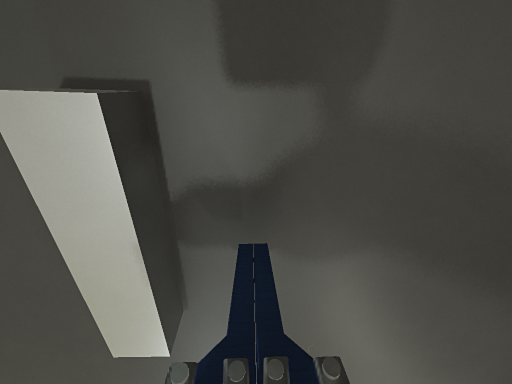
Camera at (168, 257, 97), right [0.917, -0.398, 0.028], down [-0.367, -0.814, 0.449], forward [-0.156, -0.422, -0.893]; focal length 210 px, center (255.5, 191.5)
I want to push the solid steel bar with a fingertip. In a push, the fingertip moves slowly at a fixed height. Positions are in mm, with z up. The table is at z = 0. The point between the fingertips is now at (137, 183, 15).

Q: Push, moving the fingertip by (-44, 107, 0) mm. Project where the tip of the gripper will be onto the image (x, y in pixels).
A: (7, 85)

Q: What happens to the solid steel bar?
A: It slides, and turns counterclockwise by about 25° (seen from above).

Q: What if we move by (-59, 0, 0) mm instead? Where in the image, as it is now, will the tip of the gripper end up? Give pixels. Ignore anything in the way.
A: (158, 291)

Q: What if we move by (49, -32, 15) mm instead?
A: (372, 294)

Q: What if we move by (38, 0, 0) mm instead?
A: (324, 233)

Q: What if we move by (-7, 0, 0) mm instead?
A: (241, 262)
